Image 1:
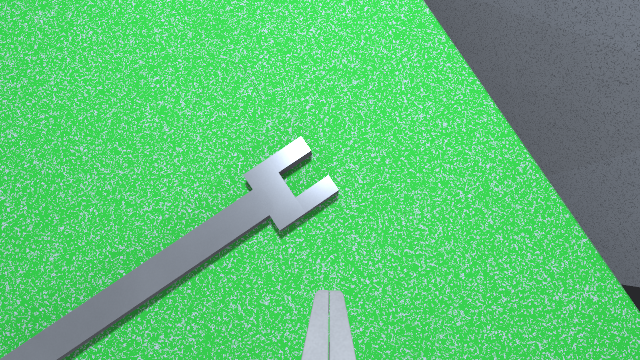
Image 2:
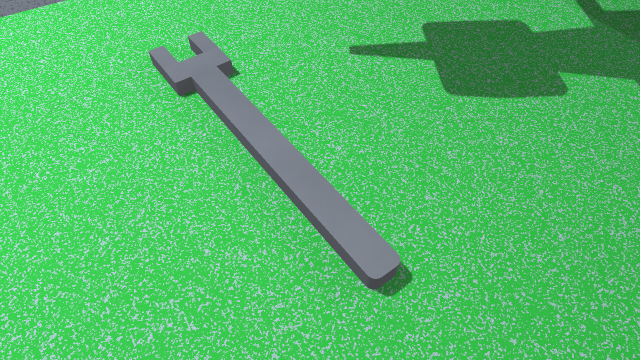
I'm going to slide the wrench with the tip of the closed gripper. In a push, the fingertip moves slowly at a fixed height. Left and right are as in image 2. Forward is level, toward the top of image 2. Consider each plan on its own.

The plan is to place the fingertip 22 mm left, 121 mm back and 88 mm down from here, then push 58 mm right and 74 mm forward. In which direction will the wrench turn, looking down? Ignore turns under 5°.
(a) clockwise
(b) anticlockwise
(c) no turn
b

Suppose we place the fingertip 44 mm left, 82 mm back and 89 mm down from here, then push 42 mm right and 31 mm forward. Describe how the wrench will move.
It slides, and turns clockwise by about 20° (seen from above).

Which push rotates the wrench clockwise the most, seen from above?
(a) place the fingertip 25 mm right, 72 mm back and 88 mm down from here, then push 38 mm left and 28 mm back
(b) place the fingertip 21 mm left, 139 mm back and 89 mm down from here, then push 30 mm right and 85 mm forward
(a)

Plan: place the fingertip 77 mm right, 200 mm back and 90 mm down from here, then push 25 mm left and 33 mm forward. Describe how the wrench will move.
It slides along with almost no turn.

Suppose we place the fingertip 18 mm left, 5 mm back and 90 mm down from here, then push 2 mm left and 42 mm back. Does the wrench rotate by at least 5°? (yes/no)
no

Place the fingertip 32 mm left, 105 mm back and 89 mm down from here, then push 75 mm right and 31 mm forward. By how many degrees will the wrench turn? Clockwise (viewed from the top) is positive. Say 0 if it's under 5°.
-27

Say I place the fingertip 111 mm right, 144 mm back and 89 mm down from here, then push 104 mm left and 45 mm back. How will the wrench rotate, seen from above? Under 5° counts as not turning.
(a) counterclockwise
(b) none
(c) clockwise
c

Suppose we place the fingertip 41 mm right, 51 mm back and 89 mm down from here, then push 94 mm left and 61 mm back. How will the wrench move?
It slides, and turns counterclockwise by about 25° (seen from above).

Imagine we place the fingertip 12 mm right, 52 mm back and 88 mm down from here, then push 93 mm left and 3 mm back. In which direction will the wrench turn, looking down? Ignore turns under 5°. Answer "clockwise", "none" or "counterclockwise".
counterclockwise

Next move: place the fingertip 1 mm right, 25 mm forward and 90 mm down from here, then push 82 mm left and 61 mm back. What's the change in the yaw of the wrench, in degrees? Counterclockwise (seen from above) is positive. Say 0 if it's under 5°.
23
